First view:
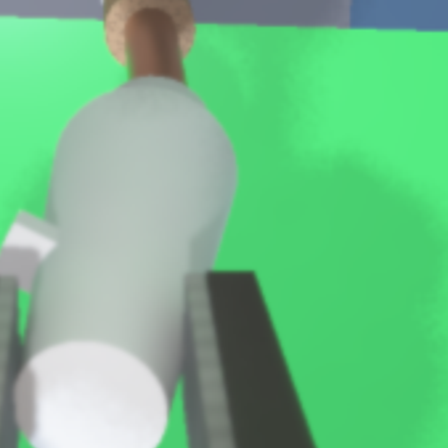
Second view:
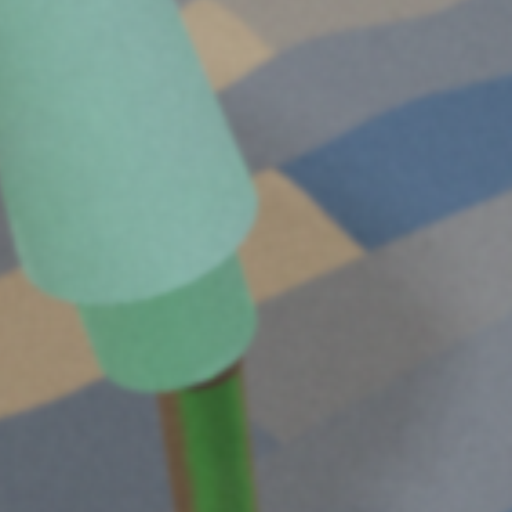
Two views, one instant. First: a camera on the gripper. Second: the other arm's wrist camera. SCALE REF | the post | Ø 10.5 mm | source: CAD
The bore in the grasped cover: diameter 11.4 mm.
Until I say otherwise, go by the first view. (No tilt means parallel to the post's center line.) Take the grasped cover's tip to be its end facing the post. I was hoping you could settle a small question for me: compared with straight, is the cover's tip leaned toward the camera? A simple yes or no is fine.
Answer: No
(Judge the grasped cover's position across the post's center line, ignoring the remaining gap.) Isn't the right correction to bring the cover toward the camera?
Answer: No
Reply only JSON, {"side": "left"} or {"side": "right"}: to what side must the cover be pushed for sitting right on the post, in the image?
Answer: {"side": "right"}
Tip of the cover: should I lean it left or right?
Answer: Left.
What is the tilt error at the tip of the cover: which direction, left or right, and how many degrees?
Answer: Right, 7°
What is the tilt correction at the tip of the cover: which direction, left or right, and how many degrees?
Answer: Left, 7°
